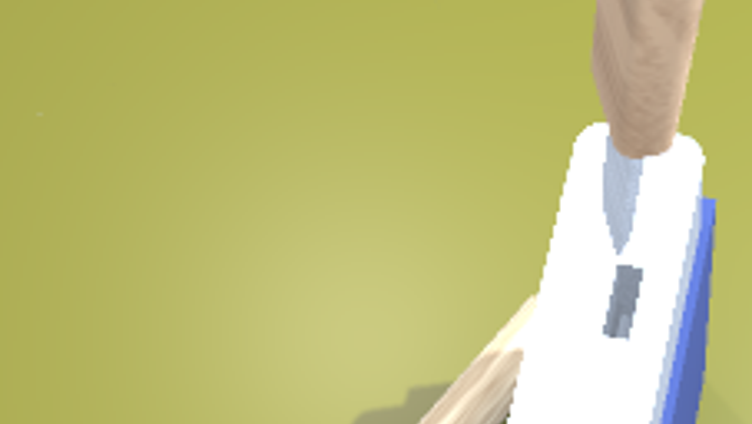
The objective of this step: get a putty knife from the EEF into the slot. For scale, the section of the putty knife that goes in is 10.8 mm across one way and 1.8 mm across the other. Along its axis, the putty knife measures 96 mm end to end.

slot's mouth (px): (623, 301)
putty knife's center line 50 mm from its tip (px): (643, 30)
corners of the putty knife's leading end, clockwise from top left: (603, 213), (609, 212), (621, 254), (615, 255)
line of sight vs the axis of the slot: 26.1°
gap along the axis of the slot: 17.4 mm
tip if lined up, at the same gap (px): (619, 252)
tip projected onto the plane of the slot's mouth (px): (616, 284)

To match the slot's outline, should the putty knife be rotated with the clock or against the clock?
with

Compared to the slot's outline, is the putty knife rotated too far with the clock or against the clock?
against

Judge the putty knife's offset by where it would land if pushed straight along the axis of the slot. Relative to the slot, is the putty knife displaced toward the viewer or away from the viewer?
Away from the viewer

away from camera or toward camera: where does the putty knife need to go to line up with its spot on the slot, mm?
toward camera, 3.3 mm

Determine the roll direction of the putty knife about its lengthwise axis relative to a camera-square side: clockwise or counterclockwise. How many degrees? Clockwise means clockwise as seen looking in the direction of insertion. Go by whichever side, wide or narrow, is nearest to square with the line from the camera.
counterclockwise, 21.8°

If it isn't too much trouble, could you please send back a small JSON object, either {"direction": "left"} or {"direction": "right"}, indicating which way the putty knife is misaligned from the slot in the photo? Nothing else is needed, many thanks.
{"direction": "left"}

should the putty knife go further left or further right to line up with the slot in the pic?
further right
